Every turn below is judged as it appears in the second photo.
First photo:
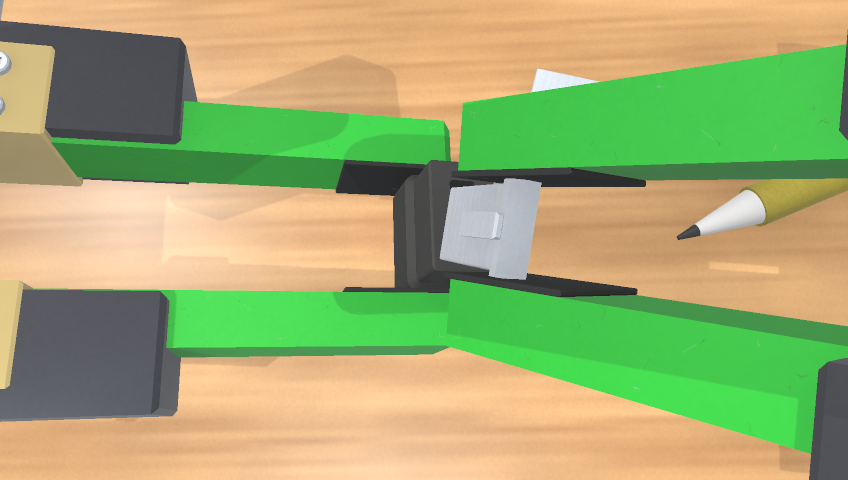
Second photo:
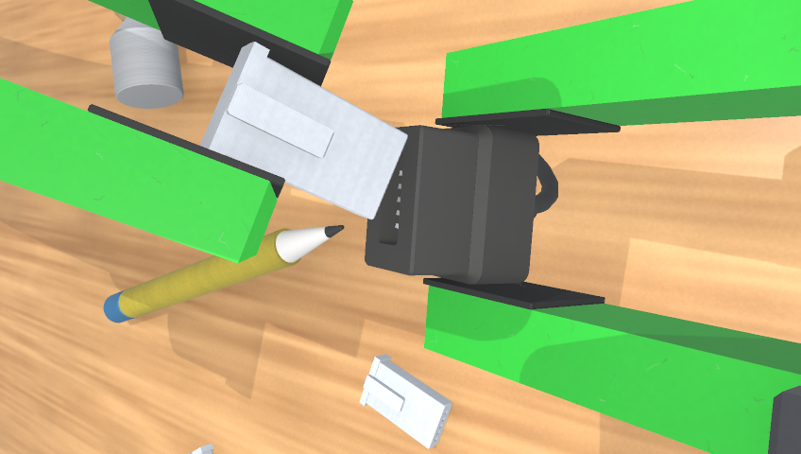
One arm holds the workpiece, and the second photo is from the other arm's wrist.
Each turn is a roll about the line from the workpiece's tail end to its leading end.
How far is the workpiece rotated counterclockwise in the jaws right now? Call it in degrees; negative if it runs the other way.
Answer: -6
